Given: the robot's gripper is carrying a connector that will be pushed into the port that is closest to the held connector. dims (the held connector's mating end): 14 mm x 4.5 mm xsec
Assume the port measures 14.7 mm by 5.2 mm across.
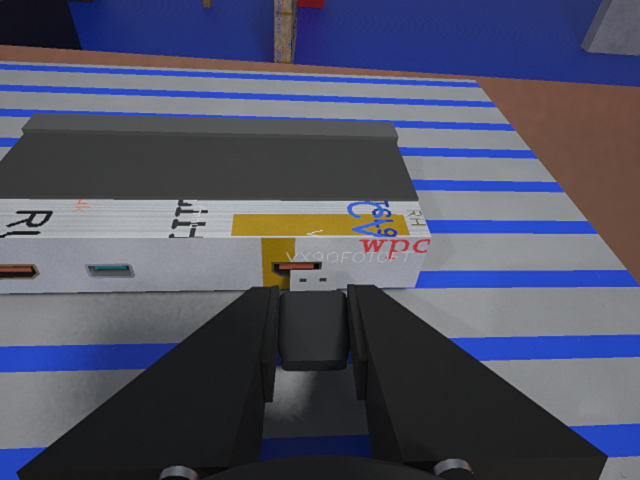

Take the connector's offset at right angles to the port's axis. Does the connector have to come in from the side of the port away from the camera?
No
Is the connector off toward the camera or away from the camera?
toward the camera
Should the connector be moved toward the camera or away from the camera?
away from the camera
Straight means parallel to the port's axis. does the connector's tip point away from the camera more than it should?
no
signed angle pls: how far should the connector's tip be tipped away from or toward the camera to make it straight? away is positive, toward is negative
+4°
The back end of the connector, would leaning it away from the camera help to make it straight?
No
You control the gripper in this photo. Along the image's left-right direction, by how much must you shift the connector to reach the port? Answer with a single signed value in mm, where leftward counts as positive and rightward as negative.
+5 mm
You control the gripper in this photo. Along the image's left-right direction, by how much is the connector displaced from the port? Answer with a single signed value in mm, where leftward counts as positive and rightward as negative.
-5 mm
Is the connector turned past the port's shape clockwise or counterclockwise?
counterclockwise
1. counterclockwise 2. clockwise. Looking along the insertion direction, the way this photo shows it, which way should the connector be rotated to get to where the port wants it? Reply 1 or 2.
2
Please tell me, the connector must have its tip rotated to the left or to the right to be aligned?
To the left.
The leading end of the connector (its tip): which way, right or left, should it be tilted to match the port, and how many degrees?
Left, 3°
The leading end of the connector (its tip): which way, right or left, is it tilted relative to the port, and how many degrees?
Right, 3°
